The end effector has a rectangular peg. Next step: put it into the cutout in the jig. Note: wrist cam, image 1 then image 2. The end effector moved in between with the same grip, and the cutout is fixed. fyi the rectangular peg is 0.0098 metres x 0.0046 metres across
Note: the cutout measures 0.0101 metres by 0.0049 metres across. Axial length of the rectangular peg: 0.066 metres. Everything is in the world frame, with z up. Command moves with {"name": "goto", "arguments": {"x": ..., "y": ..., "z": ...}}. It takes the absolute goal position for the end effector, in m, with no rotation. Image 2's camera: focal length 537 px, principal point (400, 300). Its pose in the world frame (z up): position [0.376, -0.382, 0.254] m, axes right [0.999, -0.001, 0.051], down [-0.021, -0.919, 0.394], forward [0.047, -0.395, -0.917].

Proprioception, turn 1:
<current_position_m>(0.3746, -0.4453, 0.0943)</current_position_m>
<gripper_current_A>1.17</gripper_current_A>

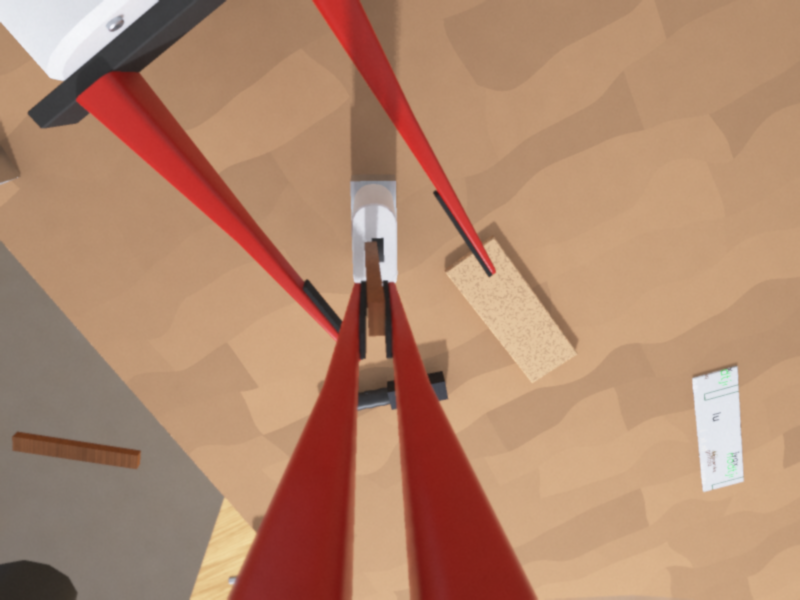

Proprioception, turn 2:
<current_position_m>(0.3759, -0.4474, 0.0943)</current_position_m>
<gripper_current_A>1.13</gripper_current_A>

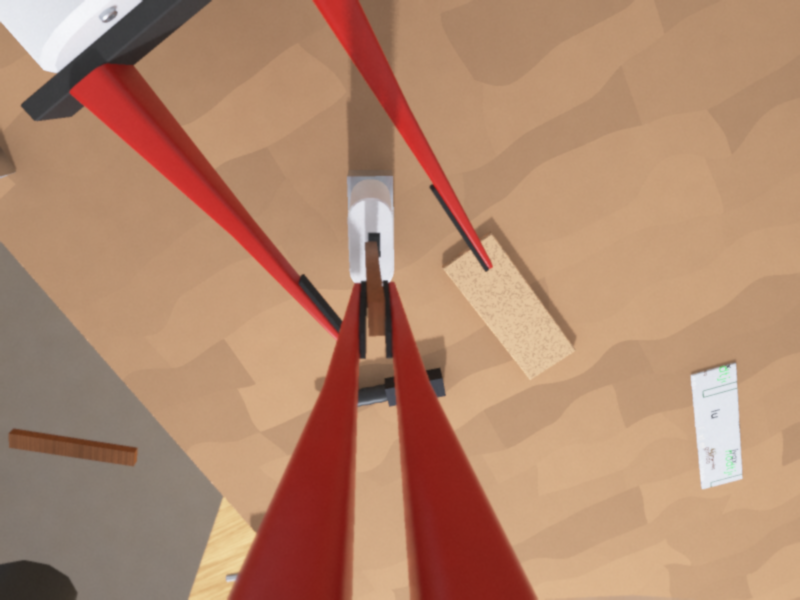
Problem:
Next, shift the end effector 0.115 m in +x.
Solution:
{"name": "goto", "arguments": {"x": 0.4909, "y": -0.4474, "z": 0.0943}}

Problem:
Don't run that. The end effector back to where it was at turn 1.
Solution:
{"name": "goto", "arguments": {"x": 0.3746, "y": -0.4453, "z": 0.0943}}

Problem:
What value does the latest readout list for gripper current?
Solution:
1.13 A
